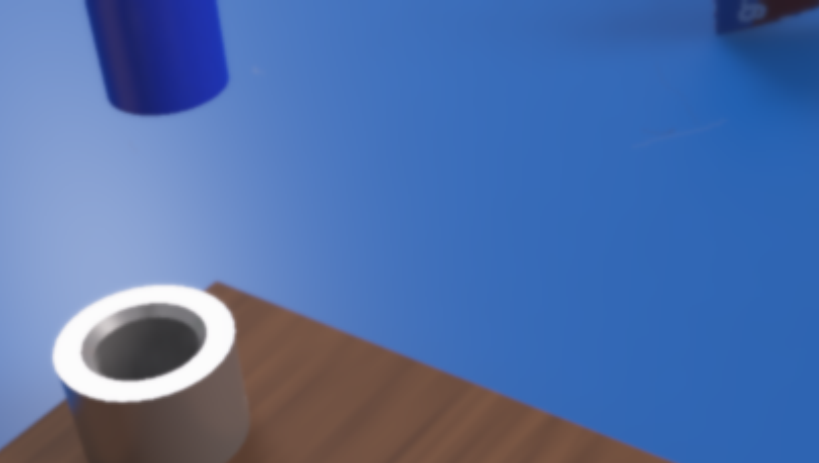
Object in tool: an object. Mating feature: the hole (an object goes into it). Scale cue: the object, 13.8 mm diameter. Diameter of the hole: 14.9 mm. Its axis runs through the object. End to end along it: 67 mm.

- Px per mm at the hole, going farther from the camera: 4.3
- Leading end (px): (167, 85)
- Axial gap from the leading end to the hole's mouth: 40.2 mm

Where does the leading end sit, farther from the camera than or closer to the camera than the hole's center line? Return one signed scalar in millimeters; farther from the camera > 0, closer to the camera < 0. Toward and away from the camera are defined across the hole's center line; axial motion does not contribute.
-9.2

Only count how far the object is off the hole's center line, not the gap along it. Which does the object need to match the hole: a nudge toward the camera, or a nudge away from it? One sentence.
It needs a nudge away from the camera.
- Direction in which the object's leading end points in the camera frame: [0.11, 0.71, 0.69]
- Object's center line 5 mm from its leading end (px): (159, 42)
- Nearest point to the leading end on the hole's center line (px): (74, 66)
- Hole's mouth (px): (143, 340)
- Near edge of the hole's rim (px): (150, 373)
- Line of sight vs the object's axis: 64.3 degrees
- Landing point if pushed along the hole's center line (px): (224, 365)
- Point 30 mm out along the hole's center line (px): (94, 145)

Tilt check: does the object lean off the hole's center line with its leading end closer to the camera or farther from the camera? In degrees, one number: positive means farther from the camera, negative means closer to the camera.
-0.2
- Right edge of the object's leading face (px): (228, 72)
